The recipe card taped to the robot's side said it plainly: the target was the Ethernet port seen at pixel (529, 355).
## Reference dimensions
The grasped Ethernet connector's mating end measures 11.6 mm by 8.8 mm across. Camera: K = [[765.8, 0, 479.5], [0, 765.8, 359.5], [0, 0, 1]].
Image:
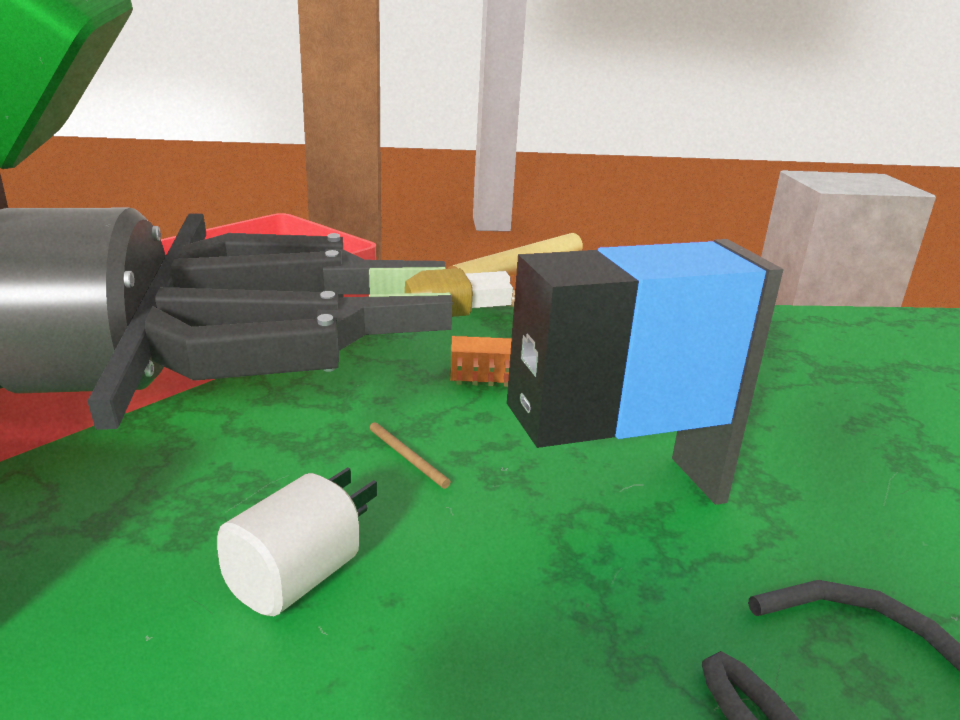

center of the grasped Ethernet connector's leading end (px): (506, 288)
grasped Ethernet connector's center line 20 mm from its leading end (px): (451, 292)
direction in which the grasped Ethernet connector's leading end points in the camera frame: [0.95, -0.09, 0.29]
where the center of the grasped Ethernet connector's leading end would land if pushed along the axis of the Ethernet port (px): (524, 287)
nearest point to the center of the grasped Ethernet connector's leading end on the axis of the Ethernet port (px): (512, 357)
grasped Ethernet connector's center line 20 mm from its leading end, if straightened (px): (451, 292)
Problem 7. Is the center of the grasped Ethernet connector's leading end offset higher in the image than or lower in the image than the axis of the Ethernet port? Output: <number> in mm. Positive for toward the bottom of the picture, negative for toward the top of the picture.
-23.9
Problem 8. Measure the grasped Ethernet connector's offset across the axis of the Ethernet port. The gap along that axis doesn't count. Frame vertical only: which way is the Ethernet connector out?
Toward the top
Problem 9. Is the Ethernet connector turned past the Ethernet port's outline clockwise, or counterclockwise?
clockwise
